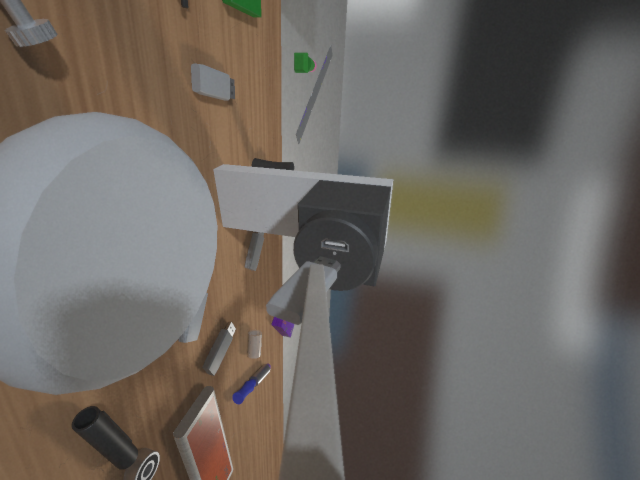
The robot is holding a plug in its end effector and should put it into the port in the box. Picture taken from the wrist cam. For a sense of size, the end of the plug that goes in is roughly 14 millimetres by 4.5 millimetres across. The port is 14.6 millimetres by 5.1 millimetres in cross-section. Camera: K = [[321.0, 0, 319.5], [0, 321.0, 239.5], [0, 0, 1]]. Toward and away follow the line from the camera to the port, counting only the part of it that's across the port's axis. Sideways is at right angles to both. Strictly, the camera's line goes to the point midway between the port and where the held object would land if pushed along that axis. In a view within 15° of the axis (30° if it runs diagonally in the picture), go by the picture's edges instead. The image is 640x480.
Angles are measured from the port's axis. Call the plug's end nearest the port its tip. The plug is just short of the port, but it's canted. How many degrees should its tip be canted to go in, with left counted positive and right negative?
+9°
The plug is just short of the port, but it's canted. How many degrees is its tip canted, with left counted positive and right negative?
-9°
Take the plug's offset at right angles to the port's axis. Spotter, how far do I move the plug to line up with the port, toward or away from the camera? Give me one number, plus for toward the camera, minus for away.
+3.2 mm
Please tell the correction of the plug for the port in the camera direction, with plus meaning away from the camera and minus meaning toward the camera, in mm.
-3.2 mm
